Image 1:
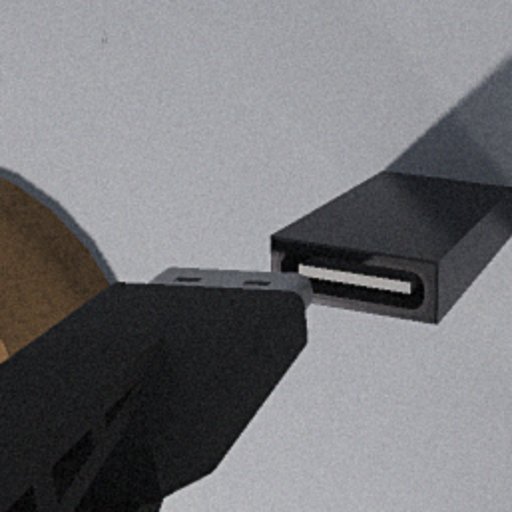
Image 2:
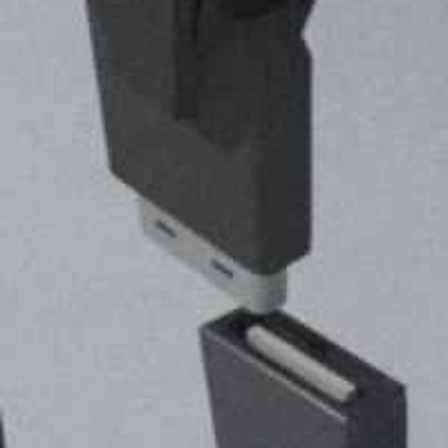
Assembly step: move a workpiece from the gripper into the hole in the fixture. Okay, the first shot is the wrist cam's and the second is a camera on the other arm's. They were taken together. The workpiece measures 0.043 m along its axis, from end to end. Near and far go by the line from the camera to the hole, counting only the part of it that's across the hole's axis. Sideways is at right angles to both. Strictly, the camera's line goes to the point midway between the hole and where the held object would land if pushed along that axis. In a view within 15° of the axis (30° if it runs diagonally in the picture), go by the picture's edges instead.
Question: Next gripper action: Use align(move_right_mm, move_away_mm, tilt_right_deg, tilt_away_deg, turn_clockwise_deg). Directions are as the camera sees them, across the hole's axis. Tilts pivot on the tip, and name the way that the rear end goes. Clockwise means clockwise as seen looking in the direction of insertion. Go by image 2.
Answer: align(10.1, -12.5, -3, 8, 3)
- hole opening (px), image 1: (351, 280)
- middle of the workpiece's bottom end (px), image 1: (237, 287)
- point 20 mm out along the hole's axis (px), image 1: (284, 335)
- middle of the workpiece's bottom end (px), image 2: (213, 263)
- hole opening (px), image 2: (300, 353)
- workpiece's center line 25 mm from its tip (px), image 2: (202, 106)
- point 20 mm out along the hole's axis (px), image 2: (289, 225)
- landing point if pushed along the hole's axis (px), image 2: (219, 307)
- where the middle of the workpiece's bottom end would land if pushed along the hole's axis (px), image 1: (263, 270)

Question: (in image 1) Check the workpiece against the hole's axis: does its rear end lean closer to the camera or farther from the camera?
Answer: closer

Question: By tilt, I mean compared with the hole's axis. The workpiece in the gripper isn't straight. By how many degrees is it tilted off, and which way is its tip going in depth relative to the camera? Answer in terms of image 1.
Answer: 5°, tip away from the camera

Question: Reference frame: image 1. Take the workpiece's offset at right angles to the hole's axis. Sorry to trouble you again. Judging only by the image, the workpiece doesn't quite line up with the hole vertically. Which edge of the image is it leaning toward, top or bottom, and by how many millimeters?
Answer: Top, 10 mm

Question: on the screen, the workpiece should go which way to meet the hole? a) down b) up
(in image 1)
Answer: a
